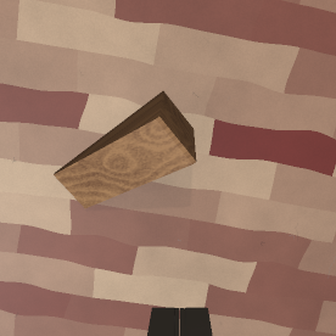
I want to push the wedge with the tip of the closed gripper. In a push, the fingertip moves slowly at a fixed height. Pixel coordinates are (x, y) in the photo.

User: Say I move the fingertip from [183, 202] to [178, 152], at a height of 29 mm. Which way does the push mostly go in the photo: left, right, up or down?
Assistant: up

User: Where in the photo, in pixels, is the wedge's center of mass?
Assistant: [136, 149]

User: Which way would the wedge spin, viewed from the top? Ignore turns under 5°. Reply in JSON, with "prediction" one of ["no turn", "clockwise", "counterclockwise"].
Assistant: {"prediction": "counterclockwise"}
